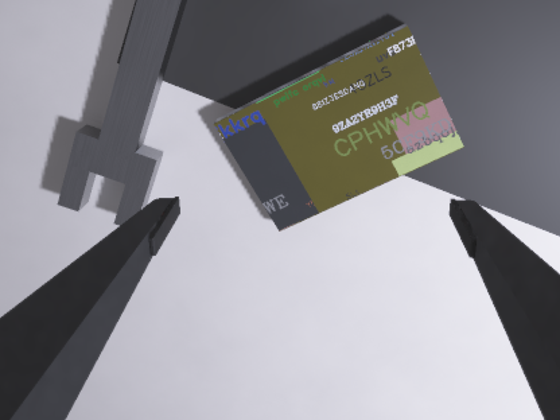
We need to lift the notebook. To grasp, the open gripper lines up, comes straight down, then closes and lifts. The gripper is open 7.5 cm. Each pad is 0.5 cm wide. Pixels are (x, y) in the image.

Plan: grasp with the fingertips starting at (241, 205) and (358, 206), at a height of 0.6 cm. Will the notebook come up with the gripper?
No
